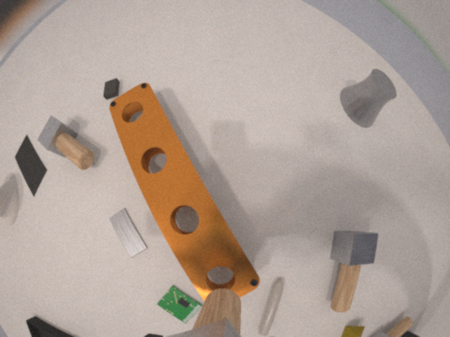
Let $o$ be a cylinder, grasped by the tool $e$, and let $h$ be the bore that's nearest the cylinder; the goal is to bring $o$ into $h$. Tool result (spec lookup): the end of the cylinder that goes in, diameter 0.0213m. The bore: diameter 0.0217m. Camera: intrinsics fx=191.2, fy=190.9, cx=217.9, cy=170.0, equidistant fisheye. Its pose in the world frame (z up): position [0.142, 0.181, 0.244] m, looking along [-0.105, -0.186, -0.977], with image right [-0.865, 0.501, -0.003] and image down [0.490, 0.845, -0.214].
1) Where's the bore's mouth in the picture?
x=220, y=279

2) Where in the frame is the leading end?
x=223, y=302

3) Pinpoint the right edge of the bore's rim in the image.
x=235, y=279

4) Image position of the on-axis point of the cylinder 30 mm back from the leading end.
x=217, y=330

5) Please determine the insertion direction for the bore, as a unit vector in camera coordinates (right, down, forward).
[0.00, 0.21, 0.98]

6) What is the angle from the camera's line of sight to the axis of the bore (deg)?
20°

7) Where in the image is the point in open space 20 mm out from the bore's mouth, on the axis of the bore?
x=220, y=290

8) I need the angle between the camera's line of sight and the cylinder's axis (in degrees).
29°

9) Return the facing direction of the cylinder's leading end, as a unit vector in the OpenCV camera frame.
[0.12, 0.18, 0.98]

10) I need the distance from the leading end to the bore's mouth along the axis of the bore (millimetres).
28.7 mm

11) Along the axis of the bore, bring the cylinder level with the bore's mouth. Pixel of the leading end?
x=222, y=285

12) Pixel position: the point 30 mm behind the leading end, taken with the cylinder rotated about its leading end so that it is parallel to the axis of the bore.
x=224, y=329

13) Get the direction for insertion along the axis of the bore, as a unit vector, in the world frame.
[0.00, 0.00, -1.00]

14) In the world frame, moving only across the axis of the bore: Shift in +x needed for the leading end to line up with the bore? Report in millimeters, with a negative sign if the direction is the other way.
-1.0

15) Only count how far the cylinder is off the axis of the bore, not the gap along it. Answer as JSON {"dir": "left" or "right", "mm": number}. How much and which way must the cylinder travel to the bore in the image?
{"dir": "left", "mm": 1.4}

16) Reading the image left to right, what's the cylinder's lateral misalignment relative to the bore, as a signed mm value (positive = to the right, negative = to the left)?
+1.4 mm

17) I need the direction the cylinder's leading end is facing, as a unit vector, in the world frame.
[-0.12, 0.03, -0.99]

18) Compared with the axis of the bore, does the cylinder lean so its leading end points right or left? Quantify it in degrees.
Right, 7°

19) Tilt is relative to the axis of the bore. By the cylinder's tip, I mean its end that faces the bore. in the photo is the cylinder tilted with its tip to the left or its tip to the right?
right

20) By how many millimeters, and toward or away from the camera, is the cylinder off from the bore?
4.7 mm away from the camera.
